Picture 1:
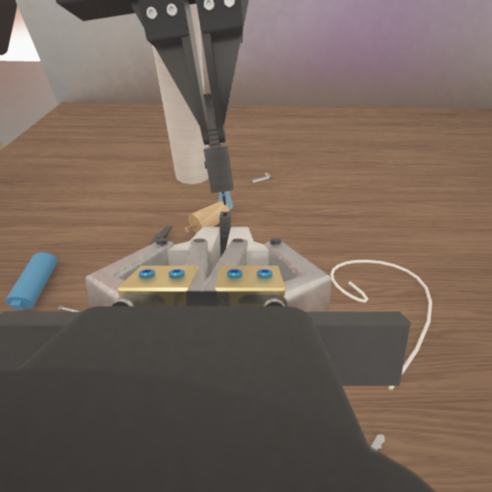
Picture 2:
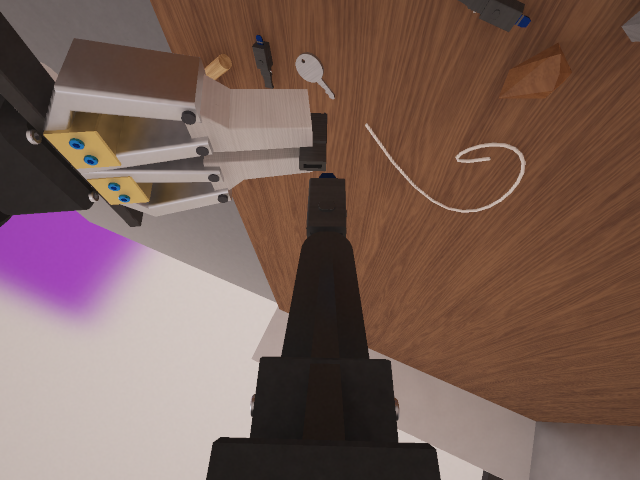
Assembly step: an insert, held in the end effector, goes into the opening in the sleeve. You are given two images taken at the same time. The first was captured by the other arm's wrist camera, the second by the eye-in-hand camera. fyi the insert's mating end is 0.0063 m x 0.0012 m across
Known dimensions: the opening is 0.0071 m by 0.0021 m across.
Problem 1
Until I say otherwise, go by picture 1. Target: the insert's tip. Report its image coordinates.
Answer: (225,204)

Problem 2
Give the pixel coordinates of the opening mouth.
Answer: (225,214)

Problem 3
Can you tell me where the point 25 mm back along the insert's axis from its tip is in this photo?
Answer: (217,157)

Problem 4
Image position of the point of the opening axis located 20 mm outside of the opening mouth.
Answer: (224,176)

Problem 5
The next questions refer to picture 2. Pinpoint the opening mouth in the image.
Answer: (312,166)

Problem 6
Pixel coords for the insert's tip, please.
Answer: (327,173)

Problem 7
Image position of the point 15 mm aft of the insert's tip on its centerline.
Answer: (326,203)

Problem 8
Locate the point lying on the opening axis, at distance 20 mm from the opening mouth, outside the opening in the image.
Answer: (310,209)

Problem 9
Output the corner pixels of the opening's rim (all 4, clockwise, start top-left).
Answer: (303,164), (321,164), (321,168), (303,167)

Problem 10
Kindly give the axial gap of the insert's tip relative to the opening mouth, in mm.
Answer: 3.7

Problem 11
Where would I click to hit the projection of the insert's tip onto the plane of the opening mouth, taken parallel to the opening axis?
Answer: (327,166)

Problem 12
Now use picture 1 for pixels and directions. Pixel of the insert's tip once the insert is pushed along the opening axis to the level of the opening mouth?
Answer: (225,211)

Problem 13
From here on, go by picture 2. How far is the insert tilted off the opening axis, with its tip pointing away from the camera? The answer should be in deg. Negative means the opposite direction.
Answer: +8

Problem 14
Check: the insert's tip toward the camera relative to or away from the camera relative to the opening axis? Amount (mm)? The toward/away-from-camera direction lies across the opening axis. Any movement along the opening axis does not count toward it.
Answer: 0.3 mm toward

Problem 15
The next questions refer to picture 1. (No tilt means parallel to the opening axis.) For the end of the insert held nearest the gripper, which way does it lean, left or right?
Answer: left

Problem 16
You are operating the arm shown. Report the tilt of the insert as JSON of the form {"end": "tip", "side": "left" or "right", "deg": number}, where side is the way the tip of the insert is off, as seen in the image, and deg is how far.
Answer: {"end": "tip", "side": "right", "deg": 7}
